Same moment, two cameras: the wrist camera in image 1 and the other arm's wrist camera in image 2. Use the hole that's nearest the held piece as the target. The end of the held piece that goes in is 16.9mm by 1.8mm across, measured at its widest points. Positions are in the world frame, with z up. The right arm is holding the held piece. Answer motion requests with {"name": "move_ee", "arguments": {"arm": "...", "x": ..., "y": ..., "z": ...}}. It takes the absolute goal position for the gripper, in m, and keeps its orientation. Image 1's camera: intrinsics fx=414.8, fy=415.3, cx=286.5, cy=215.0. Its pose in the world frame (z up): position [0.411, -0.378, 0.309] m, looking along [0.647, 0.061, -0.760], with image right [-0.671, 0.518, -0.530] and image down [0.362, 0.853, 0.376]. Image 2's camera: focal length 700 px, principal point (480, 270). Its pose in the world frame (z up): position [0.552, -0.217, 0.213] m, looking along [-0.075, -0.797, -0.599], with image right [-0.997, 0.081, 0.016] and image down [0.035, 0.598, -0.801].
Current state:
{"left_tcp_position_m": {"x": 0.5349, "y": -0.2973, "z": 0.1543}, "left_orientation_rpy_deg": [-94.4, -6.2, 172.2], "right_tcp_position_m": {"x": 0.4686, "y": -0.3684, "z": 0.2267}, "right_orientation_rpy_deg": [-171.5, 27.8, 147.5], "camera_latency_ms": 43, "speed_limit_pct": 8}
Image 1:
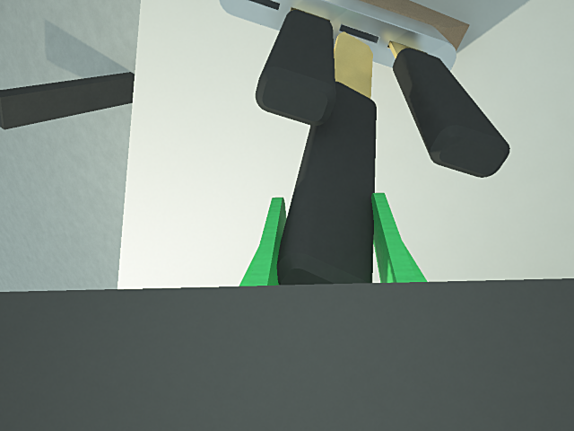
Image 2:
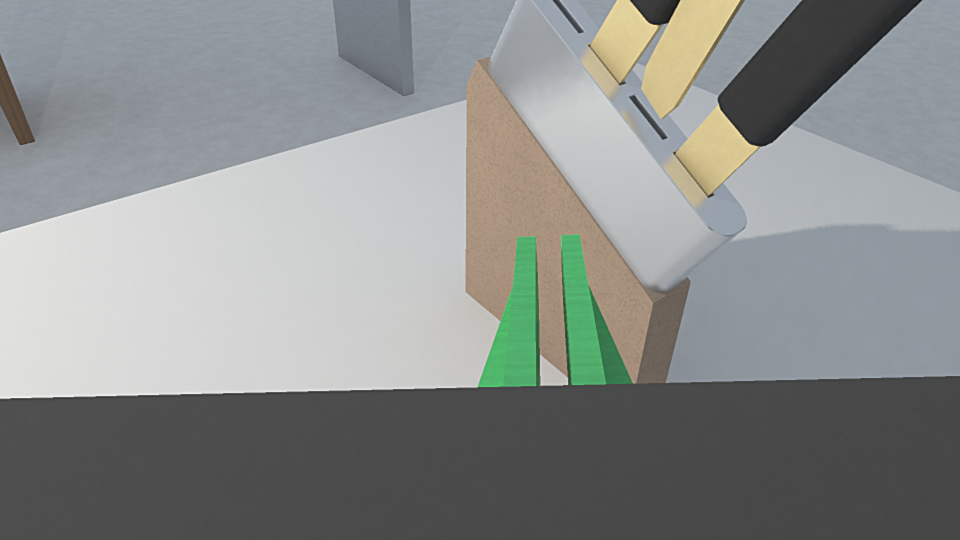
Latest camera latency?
43 ms

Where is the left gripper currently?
{"x": 0.5349, "y": -0.2973, "z": 0.1543}

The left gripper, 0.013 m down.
{"name": "move_ee", "arguments": {"arm": "left", "x": 0.5349, "y": -0.2973, "z": 0.1413}}

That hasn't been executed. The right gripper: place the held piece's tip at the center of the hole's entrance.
{"name": "move_ee", "arguments": {"arm": "right", "x": 0.4681, "y": -0.3705, "z": 0.2212}}
